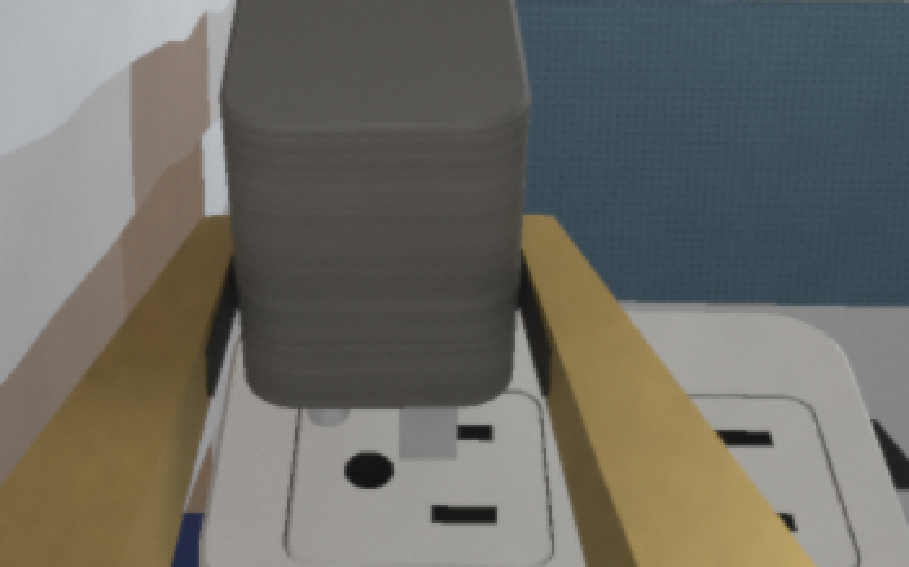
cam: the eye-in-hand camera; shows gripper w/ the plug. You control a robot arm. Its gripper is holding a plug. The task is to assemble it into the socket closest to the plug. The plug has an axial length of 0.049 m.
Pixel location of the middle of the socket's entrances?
(419, 471)

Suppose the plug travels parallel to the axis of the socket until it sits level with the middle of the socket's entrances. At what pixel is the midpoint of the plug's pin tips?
(380, 471)

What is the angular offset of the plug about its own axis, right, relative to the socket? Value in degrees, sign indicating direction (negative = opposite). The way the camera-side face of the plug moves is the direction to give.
2

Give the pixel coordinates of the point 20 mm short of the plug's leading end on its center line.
(378, 278)

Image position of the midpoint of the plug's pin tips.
(380, 414)

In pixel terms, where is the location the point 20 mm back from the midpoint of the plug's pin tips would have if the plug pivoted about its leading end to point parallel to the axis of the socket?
(380, 278)

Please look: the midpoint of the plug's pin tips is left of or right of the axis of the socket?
Left

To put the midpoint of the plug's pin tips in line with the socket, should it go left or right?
Right

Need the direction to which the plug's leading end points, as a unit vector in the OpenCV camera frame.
[0.01, 0.82, 0.58]

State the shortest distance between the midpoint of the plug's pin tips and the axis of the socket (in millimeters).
4.5
